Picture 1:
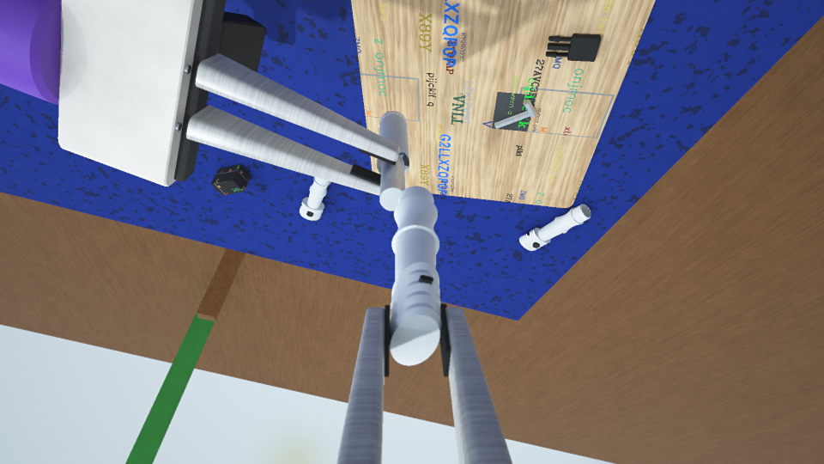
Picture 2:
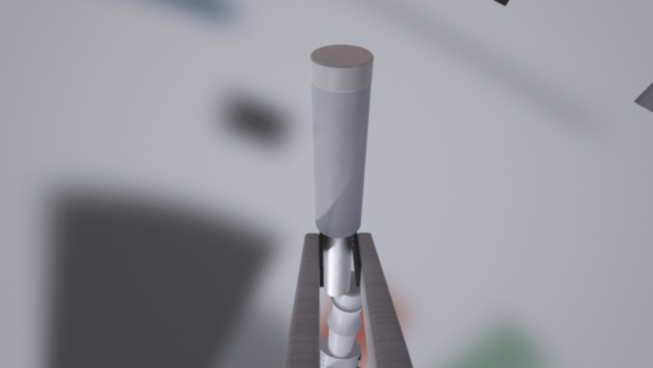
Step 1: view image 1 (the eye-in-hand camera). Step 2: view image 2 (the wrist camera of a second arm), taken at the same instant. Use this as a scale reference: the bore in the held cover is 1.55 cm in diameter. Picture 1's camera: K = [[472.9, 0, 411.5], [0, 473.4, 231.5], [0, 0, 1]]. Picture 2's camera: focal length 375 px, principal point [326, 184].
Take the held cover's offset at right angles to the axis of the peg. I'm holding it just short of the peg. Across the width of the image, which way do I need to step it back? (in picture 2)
To the left.
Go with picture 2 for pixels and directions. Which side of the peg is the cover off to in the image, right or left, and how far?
Right, 8.0 mm
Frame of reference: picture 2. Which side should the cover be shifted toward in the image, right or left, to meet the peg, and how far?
Left, 8.0 mm
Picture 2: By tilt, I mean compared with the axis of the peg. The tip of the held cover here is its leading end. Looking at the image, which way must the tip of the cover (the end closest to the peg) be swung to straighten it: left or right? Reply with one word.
left
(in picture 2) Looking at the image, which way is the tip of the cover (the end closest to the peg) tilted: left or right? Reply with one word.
right
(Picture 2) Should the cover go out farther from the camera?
No
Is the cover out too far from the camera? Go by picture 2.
Yes
